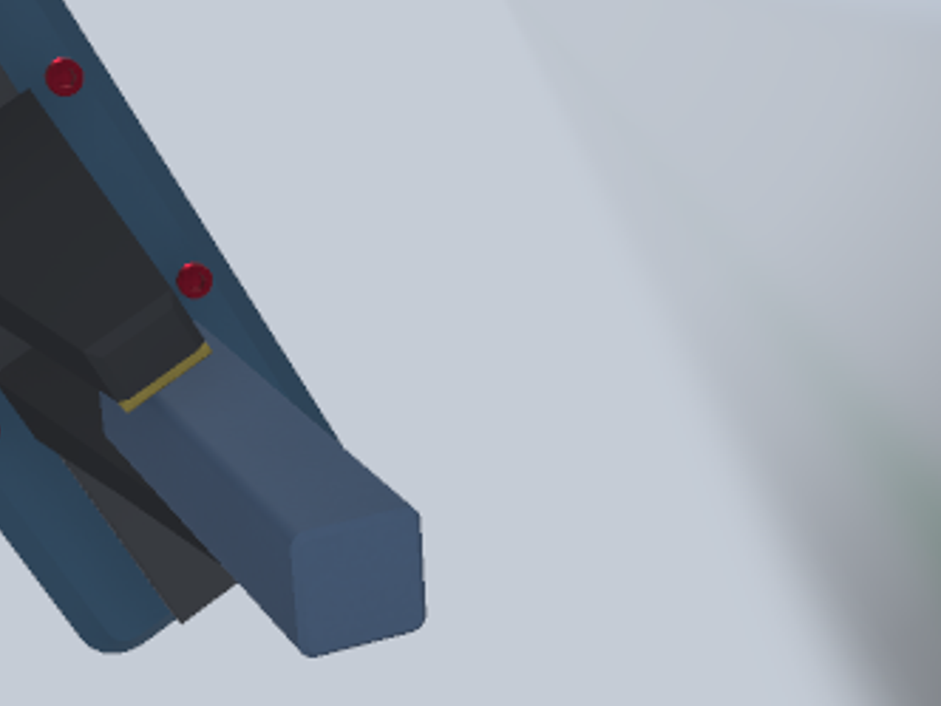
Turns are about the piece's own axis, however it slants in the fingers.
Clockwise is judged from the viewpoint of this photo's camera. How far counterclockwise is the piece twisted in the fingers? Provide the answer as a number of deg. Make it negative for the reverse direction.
-26
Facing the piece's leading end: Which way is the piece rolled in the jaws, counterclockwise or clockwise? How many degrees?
26° clockwise
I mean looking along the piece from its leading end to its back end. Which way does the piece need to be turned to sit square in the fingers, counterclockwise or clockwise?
Counterclockwise
